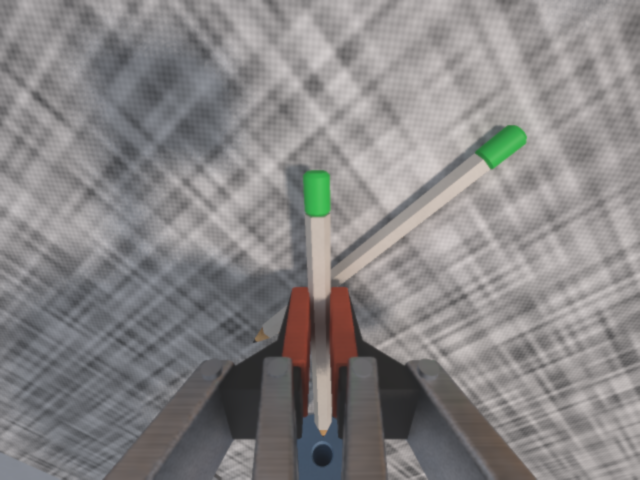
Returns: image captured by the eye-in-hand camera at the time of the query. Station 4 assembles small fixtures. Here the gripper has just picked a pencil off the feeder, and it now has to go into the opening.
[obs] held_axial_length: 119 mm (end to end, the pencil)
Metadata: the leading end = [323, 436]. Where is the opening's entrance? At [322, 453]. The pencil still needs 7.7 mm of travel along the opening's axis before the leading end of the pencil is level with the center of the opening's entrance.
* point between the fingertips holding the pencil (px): [320, 313]
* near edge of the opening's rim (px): [322, 465]
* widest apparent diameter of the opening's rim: 23 px
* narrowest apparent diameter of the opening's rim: 20 px
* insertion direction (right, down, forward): [0.01, 0.90, 0.43]
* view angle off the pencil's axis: 29°
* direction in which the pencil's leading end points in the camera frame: [0.02, 0.90, 0.43]
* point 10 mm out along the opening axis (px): [322, 441]
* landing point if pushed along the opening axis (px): [323, 446]
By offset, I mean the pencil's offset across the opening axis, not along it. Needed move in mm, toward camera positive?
3.2 mm
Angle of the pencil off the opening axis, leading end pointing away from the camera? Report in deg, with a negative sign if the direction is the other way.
0
